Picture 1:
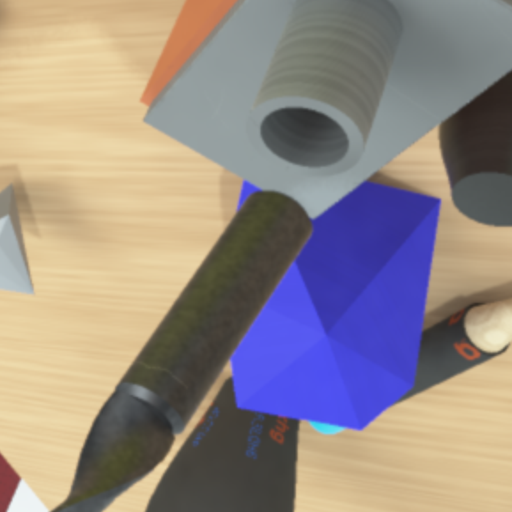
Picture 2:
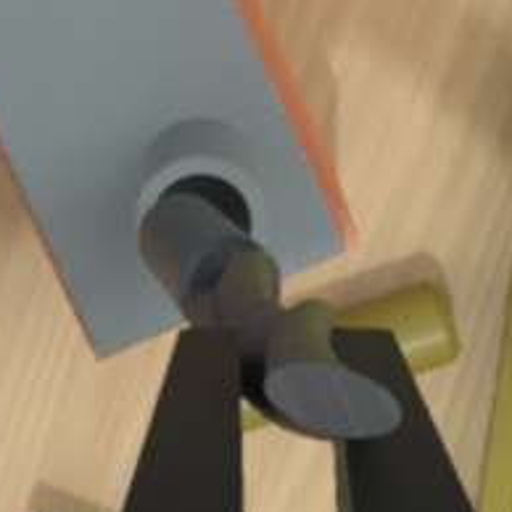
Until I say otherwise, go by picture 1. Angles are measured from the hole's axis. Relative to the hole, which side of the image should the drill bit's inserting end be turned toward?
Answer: Left
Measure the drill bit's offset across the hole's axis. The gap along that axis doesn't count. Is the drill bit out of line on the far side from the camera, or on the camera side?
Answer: On the far side from the camera, 3.0 mm.
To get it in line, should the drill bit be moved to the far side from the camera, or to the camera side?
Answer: To the camera side, 3.0 mm.
